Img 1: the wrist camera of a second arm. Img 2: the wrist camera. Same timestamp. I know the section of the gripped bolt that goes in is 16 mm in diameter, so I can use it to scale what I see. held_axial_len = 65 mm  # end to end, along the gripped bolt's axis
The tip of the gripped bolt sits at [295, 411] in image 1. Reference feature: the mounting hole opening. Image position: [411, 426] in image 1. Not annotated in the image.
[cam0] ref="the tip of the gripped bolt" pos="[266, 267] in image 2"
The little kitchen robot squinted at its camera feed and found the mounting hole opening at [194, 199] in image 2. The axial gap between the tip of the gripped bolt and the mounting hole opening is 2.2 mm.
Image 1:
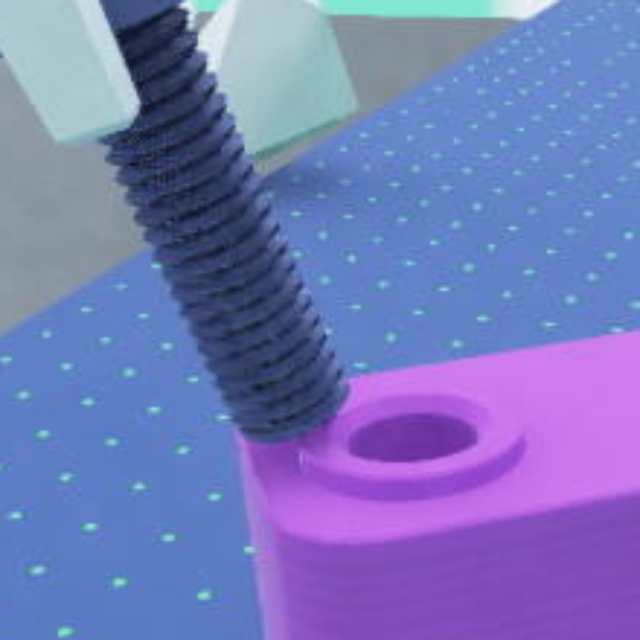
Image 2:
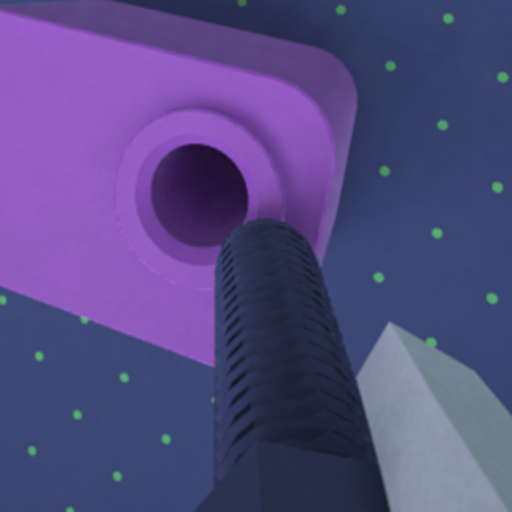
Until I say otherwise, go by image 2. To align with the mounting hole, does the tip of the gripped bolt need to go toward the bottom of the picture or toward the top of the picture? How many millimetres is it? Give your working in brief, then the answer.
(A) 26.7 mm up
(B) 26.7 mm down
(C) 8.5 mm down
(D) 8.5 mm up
Tip at [266, 267], mounting hole at [194, 199]
Gap along the axis ≈ 2.2 mm
Pushed straight in, it lands at [268, 261]
Its miss has a component of 54.7 px toward the bottom of the picture
Scale that way ≈ 6.41 px/mm
Offset = 54.7 / 6.41 = 8.5 mm
Answer: D
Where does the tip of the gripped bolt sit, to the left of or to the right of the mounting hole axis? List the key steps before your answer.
Tip at [266, 267], mounting hole at [194, 199]
Gap along the axis ≈ 2.2 mm
Pushed straight in, it lands at [268, 261]
Its miss has a component of 74.2 px right
Scale that way ≈ 6.11 px/mm
Offset = 74.2 / 6.11 = 12.1 mm
Answer: Right
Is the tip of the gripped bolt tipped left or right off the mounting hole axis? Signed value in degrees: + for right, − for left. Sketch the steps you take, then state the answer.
Tip at [266, 267]
30 mm back along its center line: [286, 403]
If it were straight, that would be at [211, 380]
The difference has a component of 73.8 px right
At about 9.07 px/mm, that's 73.8 / 9.07 = 8.1 mm
Its rear end leans asin(8.1 / 30) = 16° that way, so its tip points left
Answer: -16
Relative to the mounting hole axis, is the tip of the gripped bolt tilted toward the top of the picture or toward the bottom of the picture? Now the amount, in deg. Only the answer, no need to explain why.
Up, 3°
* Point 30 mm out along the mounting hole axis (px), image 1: [391, 196]
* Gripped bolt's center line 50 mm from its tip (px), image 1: [124, 38]
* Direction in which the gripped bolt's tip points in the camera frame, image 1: [0.31, 0.80, 0.52]
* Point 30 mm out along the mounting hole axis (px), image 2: [118, 279]
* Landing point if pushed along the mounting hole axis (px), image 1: [297, 426]
